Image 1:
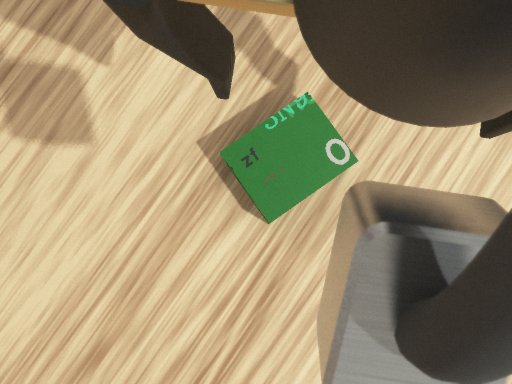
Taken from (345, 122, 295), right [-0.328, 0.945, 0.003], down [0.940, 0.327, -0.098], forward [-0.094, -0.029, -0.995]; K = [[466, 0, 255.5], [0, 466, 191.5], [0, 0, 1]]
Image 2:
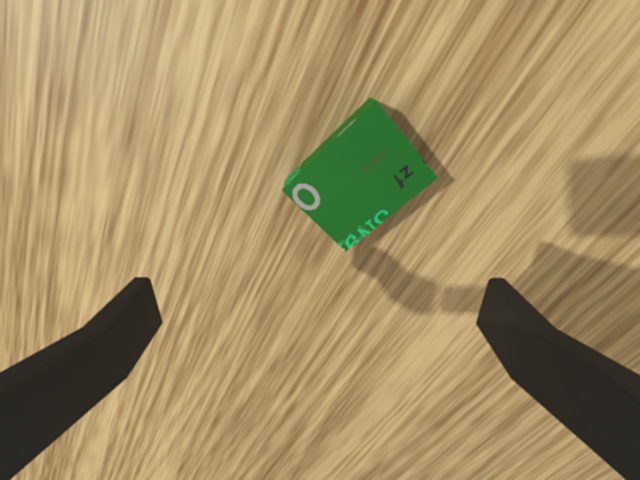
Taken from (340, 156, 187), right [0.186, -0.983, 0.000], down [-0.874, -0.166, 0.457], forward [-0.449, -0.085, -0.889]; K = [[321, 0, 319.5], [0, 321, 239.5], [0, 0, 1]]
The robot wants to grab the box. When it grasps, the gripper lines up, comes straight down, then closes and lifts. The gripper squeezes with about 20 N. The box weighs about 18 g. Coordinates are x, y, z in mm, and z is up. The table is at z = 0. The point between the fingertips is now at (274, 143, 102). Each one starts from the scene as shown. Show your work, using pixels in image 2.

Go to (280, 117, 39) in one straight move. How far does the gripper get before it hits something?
Path of the gripper's tip: (319, 302) to (373, 221)
Height above the table: 102 mm to 39 mm
Nothing is in the way.
Answer: All the way

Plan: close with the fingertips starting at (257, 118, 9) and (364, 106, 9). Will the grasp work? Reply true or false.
Open fingertips: (355, 235) and (431, 40)
Their height above the table: 9 mm
Way in: a finger hits the box at (340, 242).
Answer: false

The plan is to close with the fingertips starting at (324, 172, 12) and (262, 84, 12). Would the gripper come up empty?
Open fingertips: (281, 103) and (410, 239)
Their height above the table: 12 mm
Way in: clear.
The fingers overlap it by 10 mm from their tips.
Width at the pads: 51 mm
Once gripped, the pads press on it head-on.
Weight: about 18 g
Center of mass: (357, 178), 2 mm horizontally from the middle of where it's gripped
The pads can hold that.
Answer: No

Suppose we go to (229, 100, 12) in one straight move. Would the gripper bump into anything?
Path of the gripper's tip: (319, 302) to (371, 279)
Height above the table: 102 mm to 12 mm
Nothing is in the way.
Answer: No

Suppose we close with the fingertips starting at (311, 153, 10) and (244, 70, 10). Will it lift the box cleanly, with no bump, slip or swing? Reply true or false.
Open fingertips: (314, 135) and (422, 266)
Their height above the table: 10 mm
Way in: clear.
The fingers overlap it by 12 mm from their tips.
Width at the pads: 51 mm
Once gripped, the pads press on it head-on.
Weight: about 18 g
Center of mass: (357, 178), 3 mm horizontally from the middle of where it's gripped
The pads can hold that.
Answer: true
